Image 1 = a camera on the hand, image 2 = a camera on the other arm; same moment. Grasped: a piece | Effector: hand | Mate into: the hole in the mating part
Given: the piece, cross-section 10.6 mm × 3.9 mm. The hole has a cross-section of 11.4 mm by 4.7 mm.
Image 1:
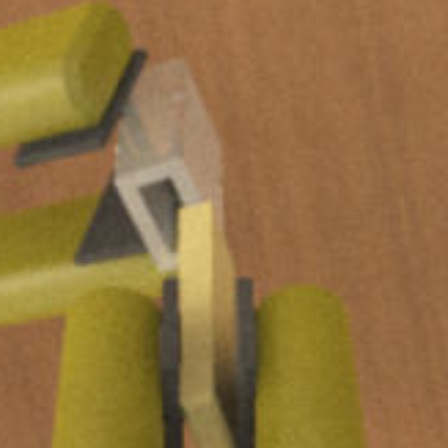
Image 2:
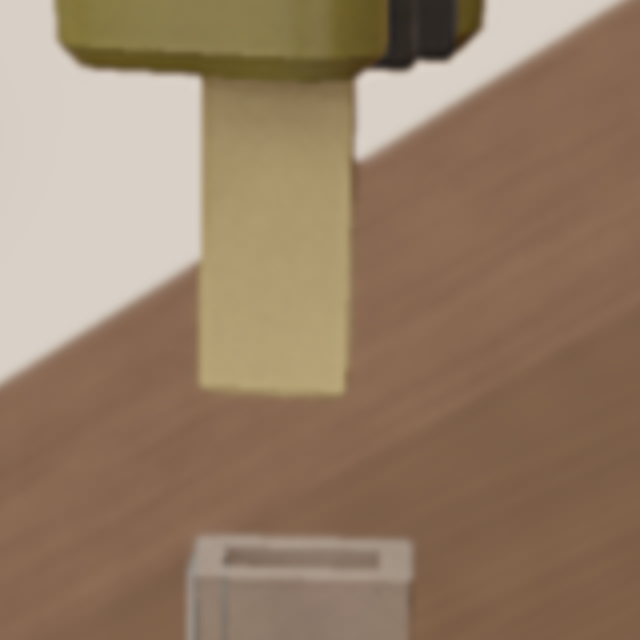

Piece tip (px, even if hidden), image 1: (207, 236)
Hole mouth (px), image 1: (170, 216)
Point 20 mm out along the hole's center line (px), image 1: (168, 310)
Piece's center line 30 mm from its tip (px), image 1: (209, 399)
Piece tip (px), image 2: (275, 391)
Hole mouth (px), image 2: (302, 557)
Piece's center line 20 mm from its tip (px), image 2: (279, 106)
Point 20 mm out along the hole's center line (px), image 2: (305, 281)
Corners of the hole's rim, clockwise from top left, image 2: (227, 545), (380, 549), (379, 570), (222, 566)
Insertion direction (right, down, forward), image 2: [-0.01, 0.90, 0.44]
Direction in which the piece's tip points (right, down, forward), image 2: [-0.02, 0.90, 0.44]
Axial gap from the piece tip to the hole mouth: 10.8 mm
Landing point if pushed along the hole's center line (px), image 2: (274, 531)
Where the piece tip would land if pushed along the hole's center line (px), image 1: (207, 188)
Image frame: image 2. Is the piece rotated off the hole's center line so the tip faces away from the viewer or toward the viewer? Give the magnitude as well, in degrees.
0°
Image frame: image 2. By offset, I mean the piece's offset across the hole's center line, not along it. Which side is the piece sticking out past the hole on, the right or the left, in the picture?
left
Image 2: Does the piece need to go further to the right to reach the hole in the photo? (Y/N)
Y
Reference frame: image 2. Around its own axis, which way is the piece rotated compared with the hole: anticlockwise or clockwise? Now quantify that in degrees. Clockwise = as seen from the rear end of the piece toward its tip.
Clockwise, 5°
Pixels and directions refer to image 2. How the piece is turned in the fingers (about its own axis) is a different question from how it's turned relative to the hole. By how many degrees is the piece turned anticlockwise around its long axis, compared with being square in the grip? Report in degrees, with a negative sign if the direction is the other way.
16
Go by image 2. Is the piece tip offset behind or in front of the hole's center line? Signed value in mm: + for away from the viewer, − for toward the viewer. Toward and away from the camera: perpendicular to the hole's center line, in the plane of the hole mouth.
6.2
